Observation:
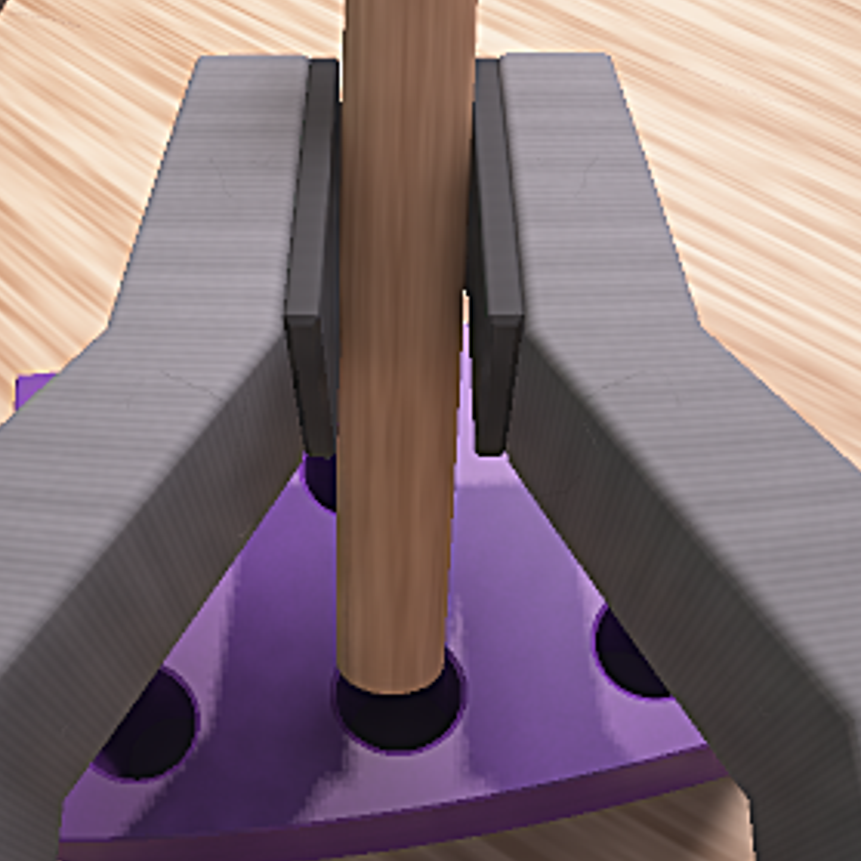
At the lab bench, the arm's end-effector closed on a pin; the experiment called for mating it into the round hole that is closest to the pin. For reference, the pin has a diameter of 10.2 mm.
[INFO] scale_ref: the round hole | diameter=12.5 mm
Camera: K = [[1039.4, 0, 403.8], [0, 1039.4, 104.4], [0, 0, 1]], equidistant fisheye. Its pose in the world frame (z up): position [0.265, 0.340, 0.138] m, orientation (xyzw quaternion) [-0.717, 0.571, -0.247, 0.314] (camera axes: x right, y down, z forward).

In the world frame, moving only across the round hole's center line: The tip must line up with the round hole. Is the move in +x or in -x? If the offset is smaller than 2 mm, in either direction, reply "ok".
ok
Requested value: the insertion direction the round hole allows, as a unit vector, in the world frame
[0.00, 0.00, -1.00]
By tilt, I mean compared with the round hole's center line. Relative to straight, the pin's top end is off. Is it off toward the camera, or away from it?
away
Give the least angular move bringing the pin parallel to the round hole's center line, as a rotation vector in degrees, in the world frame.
[5, -33, 0]
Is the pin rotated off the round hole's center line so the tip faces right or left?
left
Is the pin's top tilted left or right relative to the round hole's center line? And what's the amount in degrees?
right, 4°
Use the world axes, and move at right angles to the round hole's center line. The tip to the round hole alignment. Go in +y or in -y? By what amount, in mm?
-y, 1.2 mm
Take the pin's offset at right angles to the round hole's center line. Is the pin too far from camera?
Yes
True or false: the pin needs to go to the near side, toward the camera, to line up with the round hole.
True
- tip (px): (390, 664)
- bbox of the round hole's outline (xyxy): [335, 634, 462, 750]
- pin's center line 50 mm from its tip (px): (406, 157)
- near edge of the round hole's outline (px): (402, 750)
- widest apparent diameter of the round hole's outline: 127 px
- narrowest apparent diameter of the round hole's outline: 115 px
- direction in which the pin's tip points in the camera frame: [-0.03, 0.99, 0.16]
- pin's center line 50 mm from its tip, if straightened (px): (374, 410)
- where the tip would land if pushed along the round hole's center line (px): (390, 675)
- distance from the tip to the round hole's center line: 1.9 mm
